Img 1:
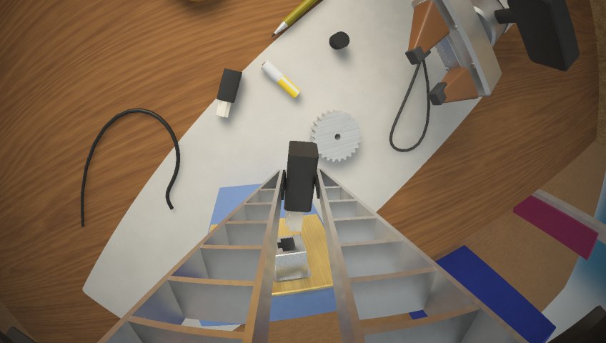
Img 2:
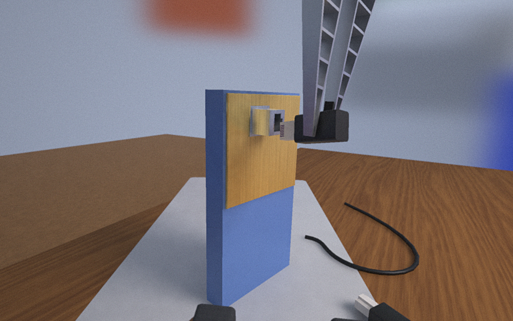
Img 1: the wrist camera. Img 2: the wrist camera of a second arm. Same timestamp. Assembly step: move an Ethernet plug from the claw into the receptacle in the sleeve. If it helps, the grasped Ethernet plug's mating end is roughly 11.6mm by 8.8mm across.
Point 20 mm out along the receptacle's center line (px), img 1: (285, 211)
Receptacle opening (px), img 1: (288, 244)
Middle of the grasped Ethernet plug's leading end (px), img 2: (283, 131)
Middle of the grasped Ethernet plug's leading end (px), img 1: (295, 224)
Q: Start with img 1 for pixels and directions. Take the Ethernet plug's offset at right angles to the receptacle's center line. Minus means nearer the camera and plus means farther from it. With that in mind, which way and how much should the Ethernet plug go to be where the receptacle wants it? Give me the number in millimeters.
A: -5.6 mm
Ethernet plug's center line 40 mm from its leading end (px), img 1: (302, 157)
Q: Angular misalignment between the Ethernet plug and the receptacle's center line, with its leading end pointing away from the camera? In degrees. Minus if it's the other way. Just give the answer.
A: 10
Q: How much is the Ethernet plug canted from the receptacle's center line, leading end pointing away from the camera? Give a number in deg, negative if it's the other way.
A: 10
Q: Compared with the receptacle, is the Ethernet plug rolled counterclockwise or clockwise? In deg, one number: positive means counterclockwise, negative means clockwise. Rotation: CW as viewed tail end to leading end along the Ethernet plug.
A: -10
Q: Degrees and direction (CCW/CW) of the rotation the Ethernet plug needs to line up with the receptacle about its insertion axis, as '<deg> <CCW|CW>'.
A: 10 CCW
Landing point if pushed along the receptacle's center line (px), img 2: (272, 130)
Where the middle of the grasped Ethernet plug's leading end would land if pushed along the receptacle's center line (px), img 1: (295, 238)
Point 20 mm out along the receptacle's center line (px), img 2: (301, 125)
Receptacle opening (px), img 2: (277, 122)
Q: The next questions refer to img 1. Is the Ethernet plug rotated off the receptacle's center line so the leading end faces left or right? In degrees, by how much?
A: Left, 7 deg
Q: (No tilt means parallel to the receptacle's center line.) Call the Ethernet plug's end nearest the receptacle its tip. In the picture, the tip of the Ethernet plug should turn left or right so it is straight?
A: right
